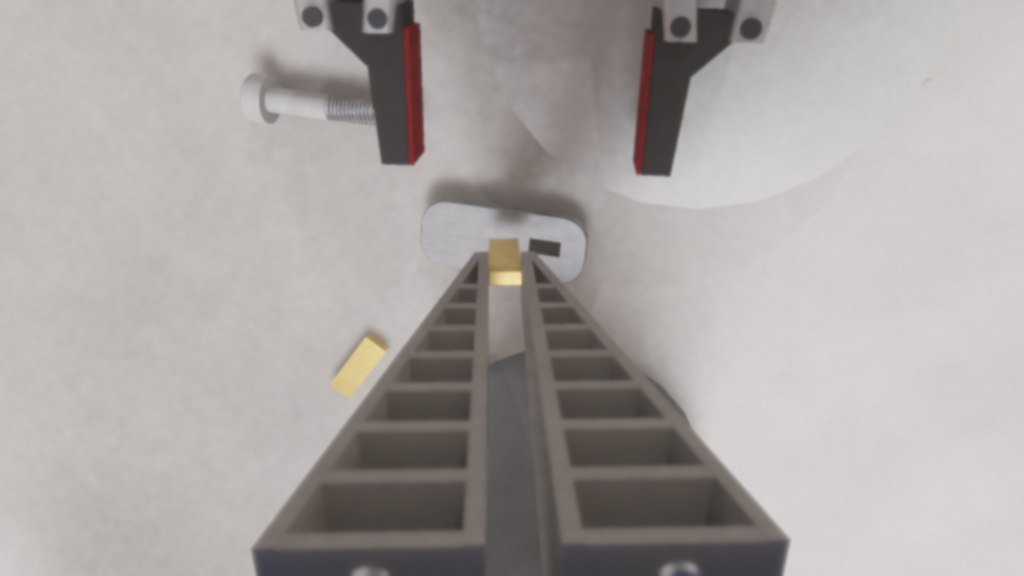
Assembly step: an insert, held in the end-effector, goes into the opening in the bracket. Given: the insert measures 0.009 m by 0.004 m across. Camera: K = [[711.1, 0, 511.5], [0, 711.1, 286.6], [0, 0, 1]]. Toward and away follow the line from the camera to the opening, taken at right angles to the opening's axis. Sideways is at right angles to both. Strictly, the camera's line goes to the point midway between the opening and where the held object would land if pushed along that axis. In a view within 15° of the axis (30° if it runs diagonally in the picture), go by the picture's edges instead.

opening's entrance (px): (544, 247)

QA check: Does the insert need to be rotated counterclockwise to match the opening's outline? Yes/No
No

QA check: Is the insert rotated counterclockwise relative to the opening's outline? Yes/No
Yes
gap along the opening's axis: 9.2 mm
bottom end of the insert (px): (503, 244)
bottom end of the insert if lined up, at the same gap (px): (540, 257)
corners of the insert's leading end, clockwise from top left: (488, 238), (518, 237), (518, 250), (488, 250)
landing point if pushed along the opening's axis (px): (509, 234)
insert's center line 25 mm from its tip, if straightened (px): (485, 273)
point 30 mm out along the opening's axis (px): (528, 283)
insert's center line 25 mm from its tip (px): (505, 275)
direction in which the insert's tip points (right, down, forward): [-0.03, -0.40, 0.92]
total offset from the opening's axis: 11.9 mm
